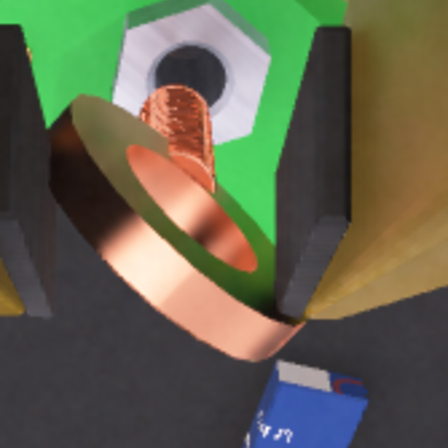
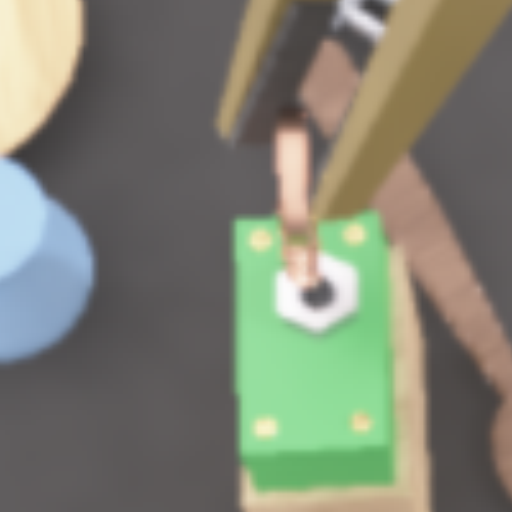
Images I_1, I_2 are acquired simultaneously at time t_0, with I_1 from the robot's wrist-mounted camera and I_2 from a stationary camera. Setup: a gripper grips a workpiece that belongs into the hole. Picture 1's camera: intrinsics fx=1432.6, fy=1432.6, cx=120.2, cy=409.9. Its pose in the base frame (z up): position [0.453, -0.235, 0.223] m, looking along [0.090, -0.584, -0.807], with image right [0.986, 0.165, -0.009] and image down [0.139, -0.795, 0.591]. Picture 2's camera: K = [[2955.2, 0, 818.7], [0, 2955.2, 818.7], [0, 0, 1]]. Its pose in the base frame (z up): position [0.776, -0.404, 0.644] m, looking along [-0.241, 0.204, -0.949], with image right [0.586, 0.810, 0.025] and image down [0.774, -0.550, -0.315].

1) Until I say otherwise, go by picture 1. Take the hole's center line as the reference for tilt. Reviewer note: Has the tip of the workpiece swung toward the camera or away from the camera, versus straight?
The tip has swung 8° away from the camera.
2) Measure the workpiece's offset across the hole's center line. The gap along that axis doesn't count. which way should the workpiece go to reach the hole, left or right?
right
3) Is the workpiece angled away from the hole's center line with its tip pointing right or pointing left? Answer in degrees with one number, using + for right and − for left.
1
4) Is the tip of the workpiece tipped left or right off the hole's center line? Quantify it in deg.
Right, 1°
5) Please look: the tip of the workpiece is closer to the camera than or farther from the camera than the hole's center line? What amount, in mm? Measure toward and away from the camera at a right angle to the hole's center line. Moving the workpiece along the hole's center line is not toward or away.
Farther, 1 mm
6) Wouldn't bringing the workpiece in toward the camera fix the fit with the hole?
Yes
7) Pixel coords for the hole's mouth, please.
[190, 83]
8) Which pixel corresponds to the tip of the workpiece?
[174, 119]
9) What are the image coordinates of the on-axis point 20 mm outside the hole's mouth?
[196, 163]
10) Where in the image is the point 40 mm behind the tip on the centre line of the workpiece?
[174, 255]
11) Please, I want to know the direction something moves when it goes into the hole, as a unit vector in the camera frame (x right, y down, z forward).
[0.01, -0.59, 0.81]
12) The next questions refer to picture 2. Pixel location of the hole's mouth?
[317, 290]
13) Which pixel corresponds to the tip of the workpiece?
[302, 273]
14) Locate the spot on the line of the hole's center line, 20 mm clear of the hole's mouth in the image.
[304, 244]
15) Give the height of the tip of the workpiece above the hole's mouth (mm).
7 mm
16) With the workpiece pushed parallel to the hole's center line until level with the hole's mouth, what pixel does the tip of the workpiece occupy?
[307, 288]
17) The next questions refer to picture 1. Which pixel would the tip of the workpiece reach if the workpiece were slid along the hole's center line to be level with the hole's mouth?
[173, 93]
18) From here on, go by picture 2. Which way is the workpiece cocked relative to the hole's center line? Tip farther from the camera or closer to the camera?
Closer
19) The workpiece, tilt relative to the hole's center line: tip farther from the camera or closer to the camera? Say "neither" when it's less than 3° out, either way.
Closer
